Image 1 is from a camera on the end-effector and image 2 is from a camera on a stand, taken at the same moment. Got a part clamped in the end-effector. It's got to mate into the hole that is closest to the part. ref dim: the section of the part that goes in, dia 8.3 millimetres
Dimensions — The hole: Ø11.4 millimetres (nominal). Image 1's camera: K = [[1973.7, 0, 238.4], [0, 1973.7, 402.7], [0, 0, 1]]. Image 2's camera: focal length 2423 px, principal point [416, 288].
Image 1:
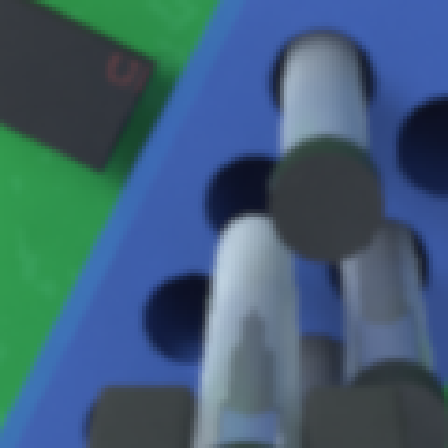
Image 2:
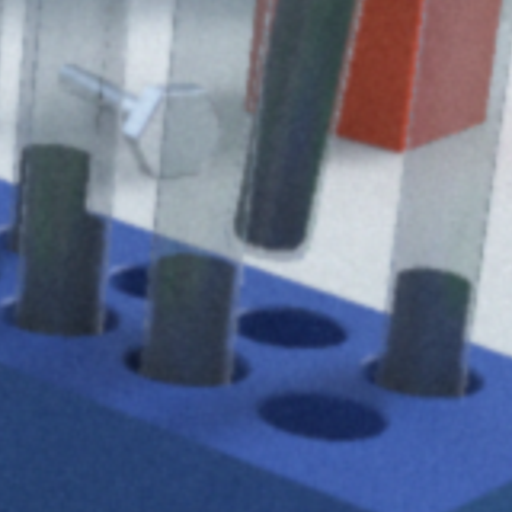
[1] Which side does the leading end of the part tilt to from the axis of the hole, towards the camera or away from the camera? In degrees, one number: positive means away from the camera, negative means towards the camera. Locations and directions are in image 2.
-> 2
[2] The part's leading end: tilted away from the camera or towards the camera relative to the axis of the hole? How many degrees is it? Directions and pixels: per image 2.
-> Away, 2 degrees
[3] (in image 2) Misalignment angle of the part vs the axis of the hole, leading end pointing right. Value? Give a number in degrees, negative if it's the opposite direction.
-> -5
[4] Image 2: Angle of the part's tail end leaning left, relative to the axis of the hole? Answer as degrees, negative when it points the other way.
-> -5
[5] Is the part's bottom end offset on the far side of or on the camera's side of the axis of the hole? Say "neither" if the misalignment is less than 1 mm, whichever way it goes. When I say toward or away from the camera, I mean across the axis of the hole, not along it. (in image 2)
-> neither
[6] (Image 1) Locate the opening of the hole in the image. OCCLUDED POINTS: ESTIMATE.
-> [256, 205]
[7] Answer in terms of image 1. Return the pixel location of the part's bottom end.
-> [255, 252]
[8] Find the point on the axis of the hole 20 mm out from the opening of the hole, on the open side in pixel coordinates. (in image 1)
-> [252, 261]
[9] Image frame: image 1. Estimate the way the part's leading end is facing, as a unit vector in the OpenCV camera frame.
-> [0.02, -0.30, 0.95]
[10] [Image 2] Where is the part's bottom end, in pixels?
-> [266, 246]
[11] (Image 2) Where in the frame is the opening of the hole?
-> [288, 326]
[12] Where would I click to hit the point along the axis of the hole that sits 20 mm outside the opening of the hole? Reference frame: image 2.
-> [312, 127]
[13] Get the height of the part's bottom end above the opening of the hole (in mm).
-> 7.7 mm
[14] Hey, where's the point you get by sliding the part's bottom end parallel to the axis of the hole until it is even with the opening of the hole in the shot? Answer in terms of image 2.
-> [257, 322]
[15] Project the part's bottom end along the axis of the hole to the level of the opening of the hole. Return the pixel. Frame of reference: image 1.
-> [257, 231]
